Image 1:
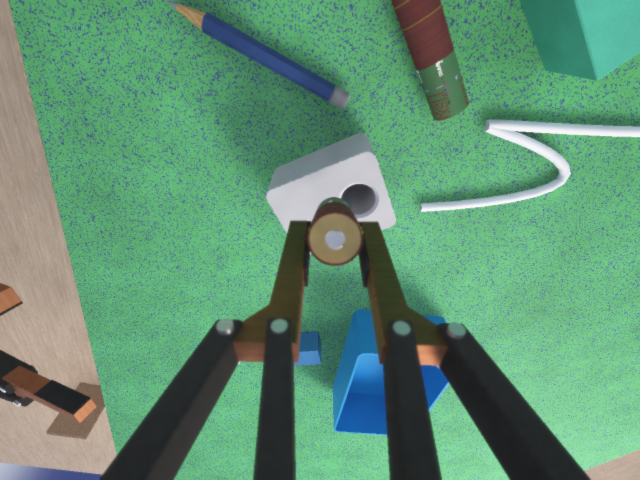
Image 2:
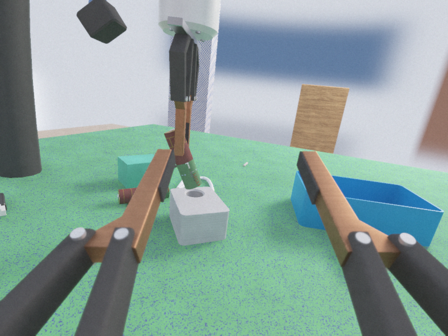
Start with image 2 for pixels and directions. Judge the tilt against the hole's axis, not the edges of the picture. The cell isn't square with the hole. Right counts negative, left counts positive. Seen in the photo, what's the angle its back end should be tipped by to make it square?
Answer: -23°
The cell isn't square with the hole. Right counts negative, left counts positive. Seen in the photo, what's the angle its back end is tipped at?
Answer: 23°
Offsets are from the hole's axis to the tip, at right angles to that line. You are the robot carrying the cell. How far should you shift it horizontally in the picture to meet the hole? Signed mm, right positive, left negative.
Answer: +1.7 mm
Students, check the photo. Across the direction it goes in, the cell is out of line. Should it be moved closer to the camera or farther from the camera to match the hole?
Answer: Farther
